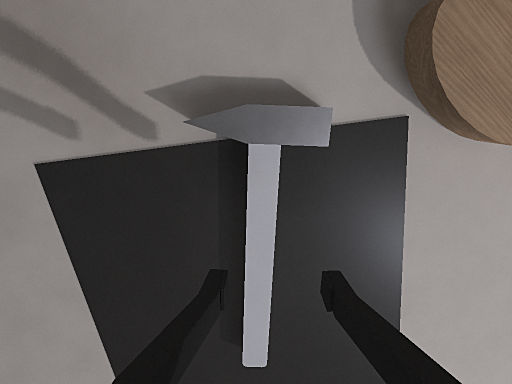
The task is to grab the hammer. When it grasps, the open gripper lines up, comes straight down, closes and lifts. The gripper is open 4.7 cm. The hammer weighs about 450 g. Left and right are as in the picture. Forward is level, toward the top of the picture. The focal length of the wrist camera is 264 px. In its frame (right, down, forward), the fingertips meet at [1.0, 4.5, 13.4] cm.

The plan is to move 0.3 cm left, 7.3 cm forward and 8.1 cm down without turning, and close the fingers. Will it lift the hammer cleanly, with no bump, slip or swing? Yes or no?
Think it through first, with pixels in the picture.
Open fingertips: [232, 123] and [297, 124]
Their height above the table: 1.1 cm
Way in: a finger hits the hammer at [301, 116].
Answer: No
